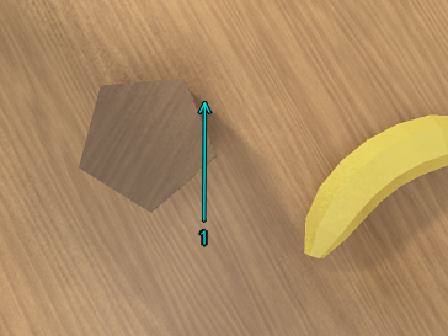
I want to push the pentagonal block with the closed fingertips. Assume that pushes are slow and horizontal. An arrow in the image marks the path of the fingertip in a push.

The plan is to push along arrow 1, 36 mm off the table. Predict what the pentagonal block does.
It slides, and turns counterclockwise by about 40° (seen from above).
